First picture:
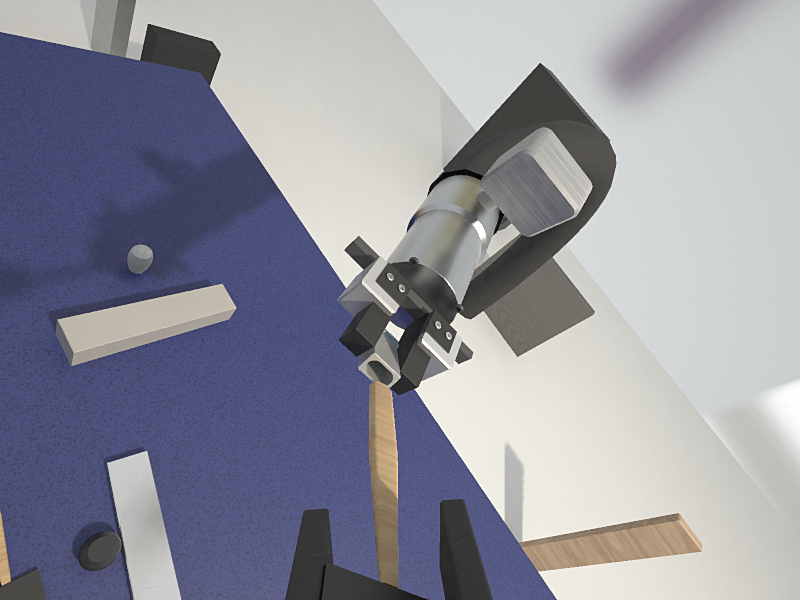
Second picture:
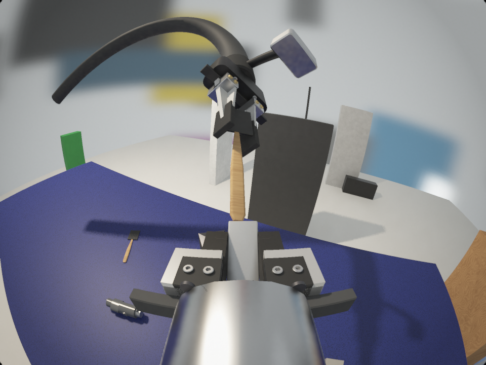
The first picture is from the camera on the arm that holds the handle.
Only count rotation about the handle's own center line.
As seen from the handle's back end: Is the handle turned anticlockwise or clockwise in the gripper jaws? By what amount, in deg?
32° clockwise

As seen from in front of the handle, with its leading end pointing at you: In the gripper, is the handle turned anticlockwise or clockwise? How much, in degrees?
32° anticlockwise

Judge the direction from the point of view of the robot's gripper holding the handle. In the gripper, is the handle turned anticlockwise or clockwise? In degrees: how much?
32° clockwise
